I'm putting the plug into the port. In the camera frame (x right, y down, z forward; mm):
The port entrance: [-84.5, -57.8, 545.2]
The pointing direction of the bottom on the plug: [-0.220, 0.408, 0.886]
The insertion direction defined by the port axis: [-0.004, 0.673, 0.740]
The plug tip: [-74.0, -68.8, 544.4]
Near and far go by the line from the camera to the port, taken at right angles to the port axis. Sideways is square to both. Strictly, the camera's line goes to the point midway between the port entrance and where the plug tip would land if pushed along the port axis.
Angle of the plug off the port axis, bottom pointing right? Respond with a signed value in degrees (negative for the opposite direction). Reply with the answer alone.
-9

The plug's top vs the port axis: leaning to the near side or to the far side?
near side

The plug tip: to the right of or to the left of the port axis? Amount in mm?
right, 11.7 mm

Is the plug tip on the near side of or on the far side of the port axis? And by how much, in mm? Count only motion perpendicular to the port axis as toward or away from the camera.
far side, 5.5 mm
